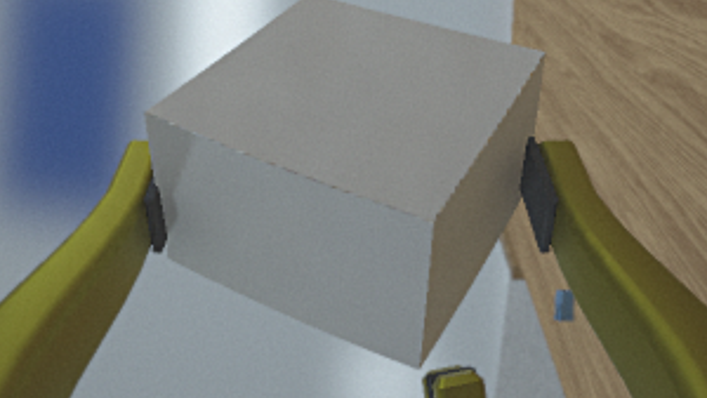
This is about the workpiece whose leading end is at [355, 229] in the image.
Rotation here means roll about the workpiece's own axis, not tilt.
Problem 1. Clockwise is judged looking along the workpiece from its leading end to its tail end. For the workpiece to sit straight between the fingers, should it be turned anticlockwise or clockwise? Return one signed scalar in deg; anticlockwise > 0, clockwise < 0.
-29
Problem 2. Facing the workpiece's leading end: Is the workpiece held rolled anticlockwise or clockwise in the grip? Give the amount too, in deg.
29° anticlockwise
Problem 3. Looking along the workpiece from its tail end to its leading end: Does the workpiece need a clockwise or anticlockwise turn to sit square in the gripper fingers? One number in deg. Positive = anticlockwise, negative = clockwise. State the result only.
29
